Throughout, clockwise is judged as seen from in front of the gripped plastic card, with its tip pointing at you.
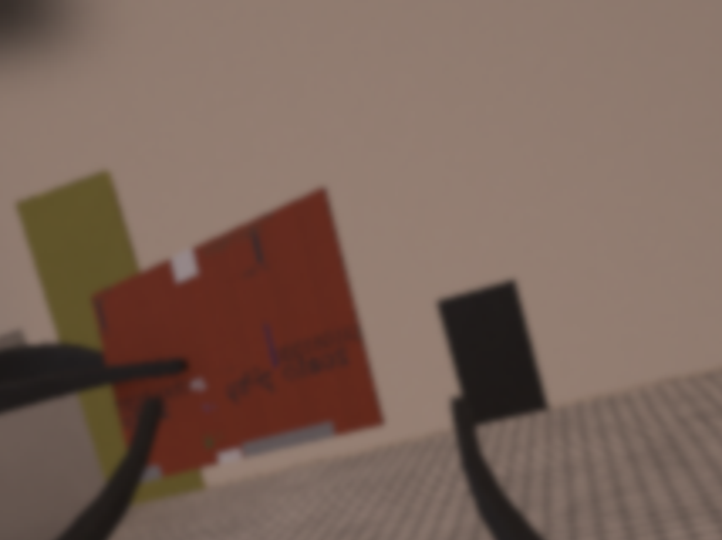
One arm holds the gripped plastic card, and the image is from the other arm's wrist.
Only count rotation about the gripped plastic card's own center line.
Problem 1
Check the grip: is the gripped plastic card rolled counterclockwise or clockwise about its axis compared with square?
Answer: clockwise

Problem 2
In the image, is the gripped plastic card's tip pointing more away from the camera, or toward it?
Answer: toward
